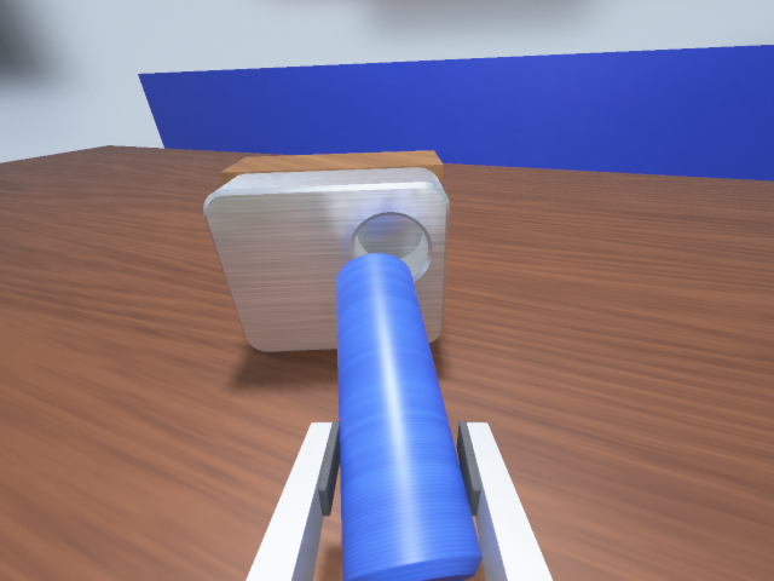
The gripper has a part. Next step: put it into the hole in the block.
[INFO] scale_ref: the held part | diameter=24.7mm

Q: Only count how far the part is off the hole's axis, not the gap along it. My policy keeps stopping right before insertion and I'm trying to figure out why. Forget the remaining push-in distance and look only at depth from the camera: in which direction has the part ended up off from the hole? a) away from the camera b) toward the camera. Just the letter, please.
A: a
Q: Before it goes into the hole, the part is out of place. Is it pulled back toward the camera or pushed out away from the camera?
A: Pushed out
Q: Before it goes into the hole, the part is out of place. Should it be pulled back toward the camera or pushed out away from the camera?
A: Pulled back
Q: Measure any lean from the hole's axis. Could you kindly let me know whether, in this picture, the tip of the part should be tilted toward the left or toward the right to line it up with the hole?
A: The tip should be tilted toward the right.
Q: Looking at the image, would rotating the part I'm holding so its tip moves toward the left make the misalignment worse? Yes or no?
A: Yes
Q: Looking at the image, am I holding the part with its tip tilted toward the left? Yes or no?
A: Yes
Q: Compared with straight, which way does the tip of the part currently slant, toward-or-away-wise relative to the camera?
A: Toward the camera
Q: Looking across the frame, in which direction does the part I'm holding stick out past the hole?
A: To the left.
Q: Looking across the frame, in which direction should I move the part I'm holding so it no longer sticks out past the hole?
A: To the right.
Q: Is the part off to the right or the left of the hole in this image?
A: The left
